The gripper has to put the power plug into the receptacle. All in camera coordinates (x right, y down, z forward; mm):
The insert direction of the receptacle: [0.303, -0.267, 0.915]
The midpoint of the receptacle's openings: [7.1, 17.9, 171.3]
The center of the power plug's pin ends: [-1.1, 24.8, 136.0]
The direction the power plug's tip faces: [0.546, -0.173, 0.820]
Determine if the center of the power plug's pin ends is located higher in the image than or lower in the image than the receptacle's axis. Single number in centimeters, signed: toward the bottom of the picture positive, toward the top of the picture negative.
-0.3
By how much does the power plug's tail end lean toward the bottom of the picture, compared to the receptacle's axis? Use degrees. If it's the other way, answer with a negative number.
-4
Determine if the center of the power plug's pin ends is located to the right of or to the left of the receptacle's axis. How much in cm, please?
Right, 0.3 cm
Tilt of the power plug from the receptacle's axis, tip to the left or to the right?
Right
